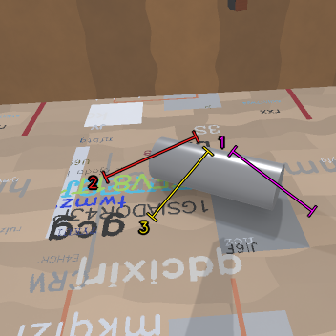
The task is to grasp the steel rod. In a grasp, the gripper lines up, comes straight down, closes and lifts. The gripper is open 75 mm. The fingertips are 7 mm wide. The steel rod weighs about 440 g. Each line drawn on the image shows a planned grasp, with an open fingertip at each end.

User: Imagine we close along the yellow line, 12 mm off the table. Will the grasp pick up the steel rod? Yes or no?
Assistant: Yes
